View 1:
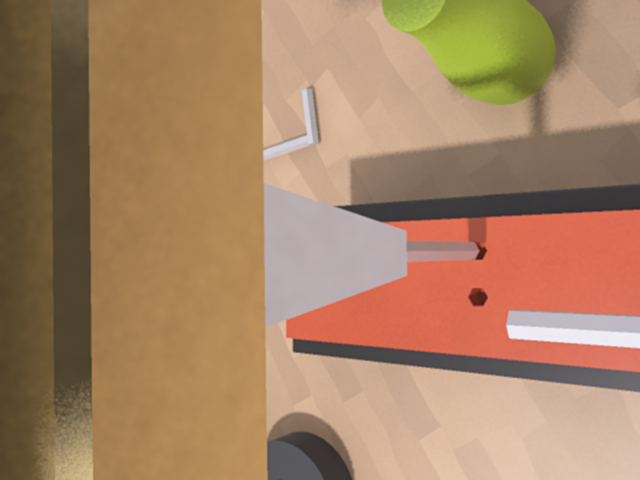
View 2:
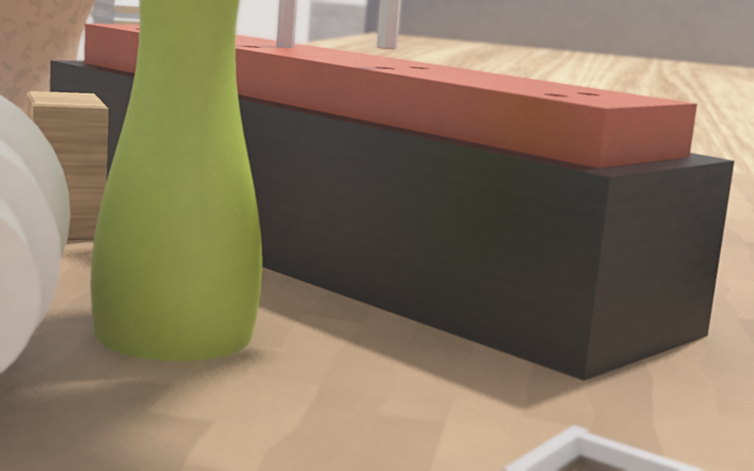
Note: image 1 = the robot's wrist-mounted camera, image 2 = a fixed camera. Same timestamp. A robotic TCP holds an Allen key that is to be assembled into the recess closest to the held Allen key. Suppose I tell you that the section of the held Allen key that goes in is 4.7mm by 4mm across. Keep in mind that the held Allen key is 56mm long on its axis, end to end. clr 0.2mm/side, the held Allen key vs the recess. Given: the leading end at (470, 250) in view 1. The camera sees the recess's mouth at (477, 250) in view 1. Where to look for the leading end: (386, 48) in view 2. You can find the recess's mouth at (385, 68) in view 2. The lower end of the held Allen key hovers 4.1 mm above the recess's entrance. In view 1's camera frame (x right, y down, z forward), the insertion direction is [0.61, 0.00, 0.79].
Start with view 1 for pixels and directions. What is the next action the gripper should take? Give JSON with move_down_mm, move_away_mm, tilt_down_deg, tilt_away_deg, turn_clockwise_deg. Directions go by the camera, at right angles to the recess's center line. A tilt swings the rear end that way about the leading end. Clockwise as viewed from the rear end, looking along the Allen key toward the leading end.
{"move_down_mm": 0.0, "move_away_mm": 0.0, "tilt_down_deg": 0, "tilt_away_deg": 0, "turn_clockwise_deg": 0}
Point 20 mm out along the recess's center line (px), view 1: (439, 251)
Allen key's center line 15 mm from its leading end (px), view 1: (441, 251)
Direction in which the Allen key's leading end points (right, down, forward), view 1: [0.61, 0.00, 0.79]
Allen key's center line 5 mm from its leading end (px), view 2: (388, 25)
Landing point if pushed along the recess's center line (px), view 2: (385, 68)
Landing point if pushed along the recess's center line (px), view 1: (477, 250)
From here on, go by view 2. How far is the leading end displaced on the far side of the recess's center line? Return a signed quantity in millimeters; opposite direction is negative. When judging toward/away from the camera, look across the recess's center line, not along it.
0.0
